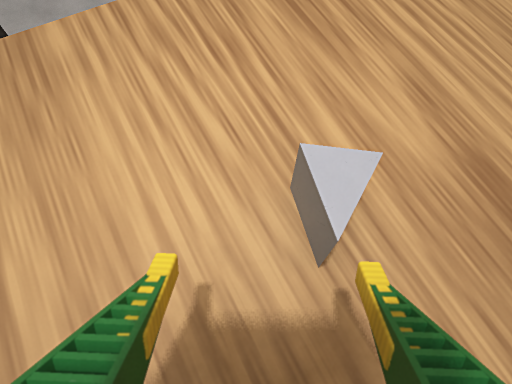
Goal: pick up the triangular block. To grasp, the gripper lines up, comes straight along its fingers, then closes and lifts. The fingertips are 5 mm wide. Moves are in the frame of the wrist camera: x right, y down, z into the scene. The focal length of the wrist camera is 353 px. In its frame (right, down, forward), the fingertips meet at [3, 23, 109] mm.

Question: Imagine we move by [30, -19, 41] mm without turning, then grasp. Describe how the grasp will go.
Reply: It's held firmly, and lifts cleanly.

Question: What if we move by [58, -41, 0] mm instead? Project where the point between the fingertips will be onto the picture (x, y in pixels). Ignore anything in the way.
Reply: [452, 135]

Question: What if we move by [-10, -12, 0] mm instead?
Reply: [234, 229]
